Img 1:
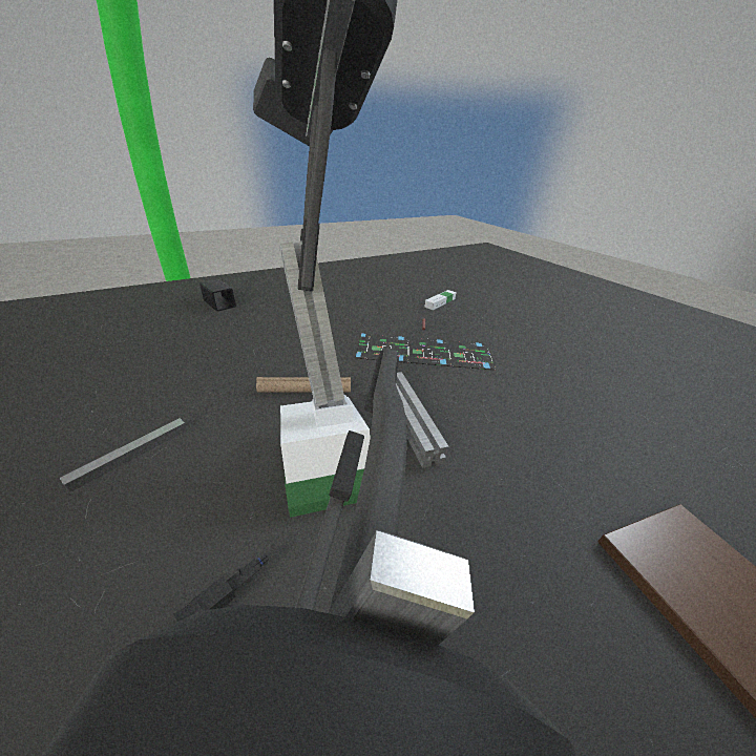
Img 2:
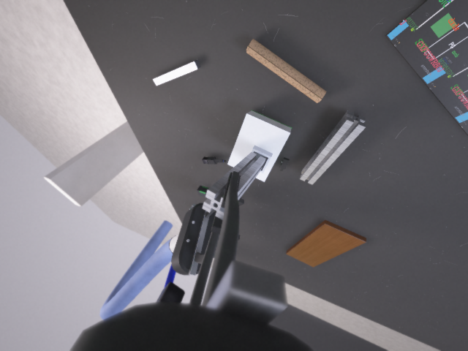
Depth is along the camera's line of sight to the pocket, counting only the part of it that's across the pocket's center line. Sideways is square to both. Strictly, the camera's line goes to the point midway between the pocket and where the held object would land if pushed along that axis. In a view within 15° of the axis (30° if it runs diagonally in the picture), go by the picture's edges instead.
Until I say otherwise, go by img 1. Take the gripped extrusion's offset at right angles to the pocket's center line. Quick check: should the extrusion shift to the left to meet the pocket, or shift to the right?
It should shift to the right.

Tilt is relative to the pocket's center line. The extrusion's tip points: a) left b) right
b

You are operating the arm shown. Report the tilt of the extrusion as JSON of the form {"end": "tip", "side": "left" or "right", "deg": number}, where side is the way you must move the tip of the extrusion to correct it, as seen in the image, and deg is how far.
{"end": "tip", "side": "left", "deg": 6.2}
